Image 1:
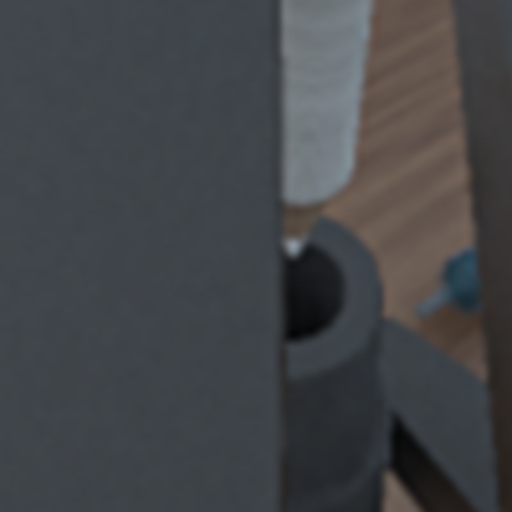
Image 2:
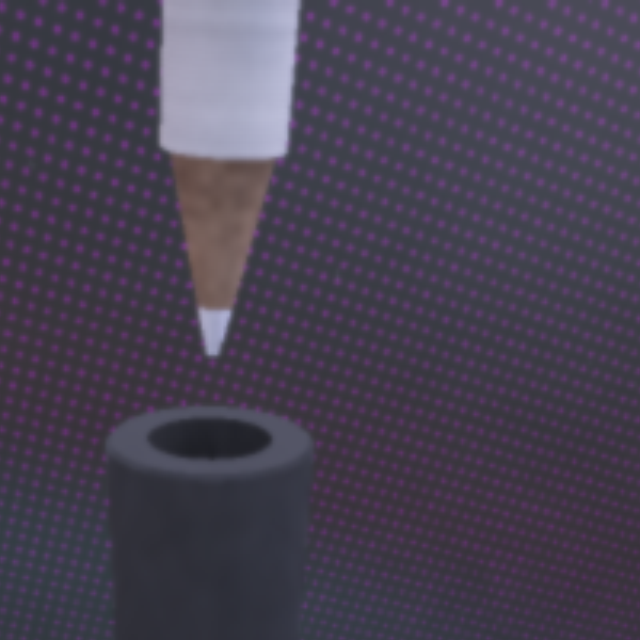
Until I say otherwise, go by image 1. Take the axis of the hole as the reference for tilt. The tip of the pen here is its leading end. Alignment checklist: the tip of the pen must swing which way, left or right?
right

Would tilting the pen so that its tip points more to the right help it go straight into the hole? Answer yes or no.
yes

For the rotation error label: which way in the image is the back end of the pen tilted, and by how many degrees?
Right, 3°
